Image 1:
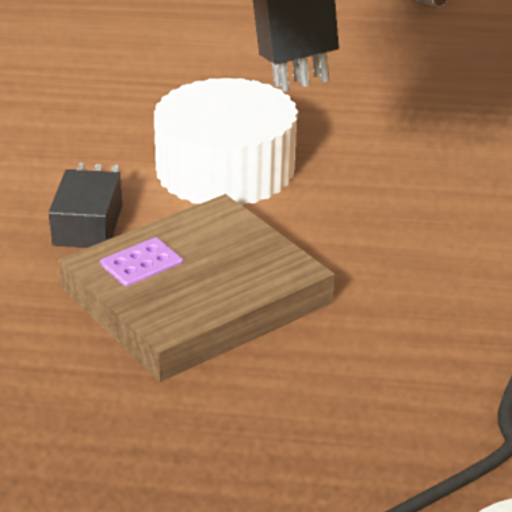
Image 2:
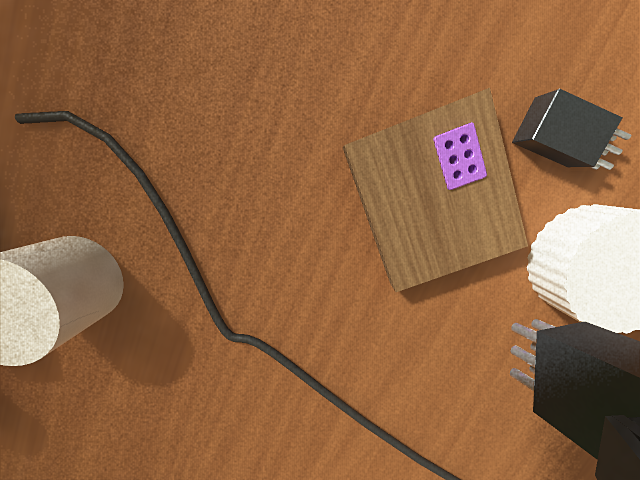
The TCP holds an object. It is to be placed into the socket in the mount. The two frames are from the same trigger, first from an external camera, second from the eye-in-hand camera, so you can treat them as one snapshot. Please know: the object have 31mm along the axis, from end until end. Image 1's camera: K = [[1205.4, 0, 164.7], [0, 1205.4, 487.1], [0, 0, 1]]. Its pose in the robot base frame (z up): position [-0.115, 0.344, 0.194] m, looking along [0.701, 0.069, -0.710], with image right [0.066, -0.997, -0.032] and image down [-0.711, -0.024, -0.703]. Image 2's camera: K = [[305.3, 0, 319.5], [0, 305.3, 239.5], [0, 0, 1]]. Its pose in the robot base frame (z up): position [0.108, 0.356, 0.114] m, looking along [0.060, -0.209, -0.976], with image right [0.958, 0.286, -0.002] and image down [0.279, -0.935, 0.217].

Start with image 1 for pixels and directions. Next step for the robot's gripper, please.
Tilt the object's back end 8° right and 12° toward the camera, pivoting on its tip. Twist it 18° counterclockwise, as seen from its back end. Move the object 4.06 cm left and 0.77 cm toward the camera. Then slide it straight in.
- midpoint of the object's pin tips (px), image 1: (301, 83)
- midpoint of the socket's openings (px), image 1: (141, 259)
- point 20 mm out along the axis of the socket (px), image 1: (137, 192)
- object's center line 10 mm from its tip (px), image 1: (297, 40)
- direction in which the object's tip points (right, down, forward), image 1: [0.16, 0.83, 0.54]
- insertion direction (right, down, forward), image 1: [0.03, 0.70, 0.71]
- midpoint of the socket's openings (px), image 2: (461, 157)
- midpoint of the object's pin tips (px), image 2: (524, 347)
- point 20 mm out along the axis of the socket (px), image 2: (495, 153)
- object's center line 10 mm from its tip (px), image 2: (572, 374)
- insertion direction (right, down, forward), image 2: [0.00, -0.22, 0.98]
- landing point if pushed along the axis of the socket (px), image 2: (442, 277)
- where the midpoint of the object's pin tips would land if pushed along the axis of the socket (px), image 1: (293, 241)
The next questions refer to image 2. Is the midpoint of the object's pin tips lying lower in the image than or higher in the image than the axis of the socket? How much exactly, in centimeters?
lower, 3.97 cm
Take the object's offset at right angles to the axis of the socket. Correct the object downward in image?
No
